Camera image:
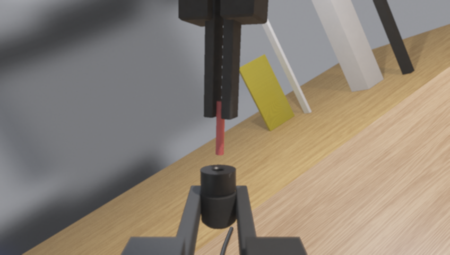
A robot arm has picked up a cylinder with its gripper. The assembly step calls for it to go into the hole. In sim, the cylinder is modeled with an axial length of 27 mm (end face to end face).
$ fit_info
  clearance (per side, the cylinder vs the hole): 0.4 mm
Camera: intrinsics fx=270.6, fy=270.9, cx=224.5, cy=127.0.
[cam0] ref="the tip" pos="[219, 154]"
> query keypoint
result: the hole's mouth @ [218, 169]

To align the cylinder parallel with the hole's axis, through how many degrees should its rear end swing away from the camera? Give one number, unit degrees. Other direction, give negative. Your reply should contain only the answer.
5
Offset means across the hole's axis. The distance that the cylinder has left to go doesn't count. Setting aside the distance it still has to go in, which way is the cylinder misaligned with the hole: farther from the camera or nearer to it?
Farther
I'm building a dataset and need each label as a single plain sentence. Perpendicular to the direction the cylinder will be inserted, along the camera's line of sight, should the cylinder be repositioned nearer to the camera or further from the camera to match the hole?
It should be repositioned nearer to the camera.
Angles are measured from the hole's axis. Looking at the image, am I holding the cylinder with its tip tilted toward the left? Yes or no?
Yes
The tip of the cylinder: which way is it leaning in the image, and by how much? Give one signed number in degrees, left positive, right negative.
2°
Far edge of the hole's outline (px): [218, 167]
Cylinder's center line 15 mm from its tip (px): [220, 125]
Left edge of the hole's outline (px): [212, 169]
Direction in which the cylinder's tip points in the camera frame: [-0.03, 0.98, 0.20]
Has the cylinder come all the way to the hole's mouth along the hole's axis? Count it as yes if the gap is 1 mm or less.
Yes
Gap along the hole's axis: 1 mm
